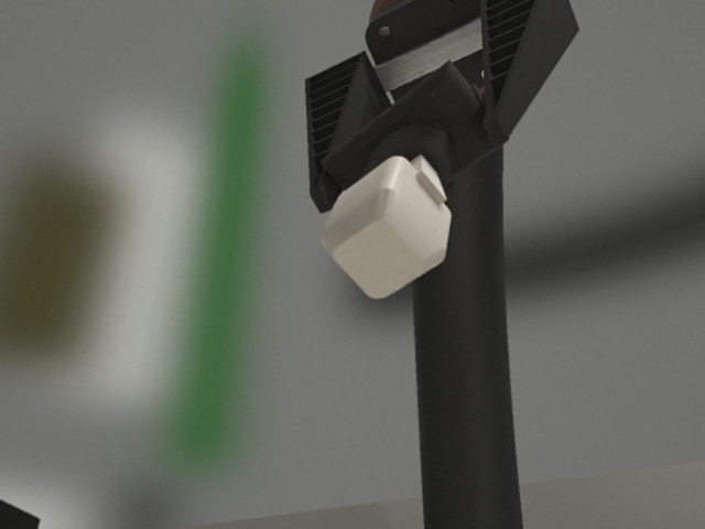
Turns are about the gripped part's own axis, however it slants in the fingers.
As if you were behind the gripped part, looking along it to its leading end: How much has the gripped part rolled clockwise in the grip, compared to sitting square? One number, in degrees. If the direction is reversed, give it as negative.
14
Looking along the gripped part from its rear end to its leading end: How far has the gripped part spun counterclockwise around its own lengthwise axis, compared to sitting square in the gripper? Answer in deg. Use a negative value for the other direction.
-14
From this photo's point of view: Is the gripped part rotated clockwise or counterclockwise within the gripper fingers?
Counterclockwise
